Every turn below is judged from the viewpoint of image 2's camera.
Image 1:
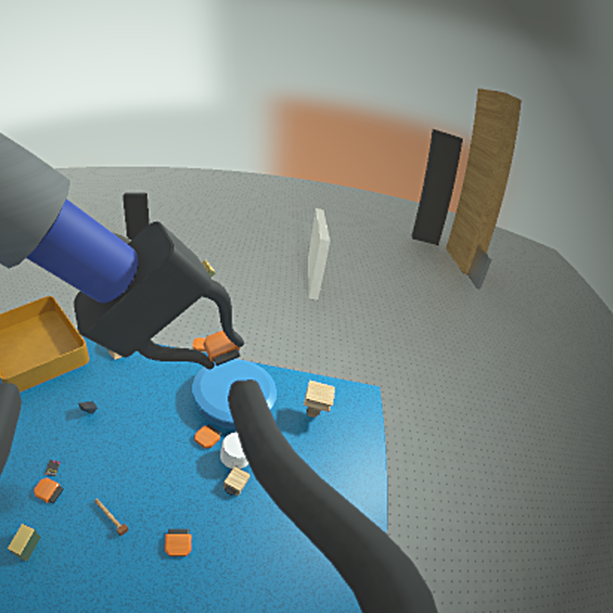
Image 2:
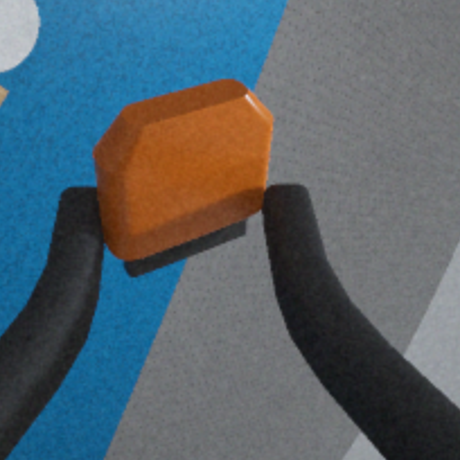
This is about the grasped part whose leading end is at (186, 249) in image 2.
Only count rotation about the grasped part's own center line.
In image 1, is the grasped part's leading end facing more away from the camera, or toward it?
toward

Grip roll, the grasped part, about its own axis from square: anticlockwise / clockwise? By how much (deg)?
anticlockwise, 26.4°

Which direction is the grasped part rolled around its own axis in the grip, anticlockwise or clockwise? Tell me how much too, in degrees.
anticlockwise, 26.4°
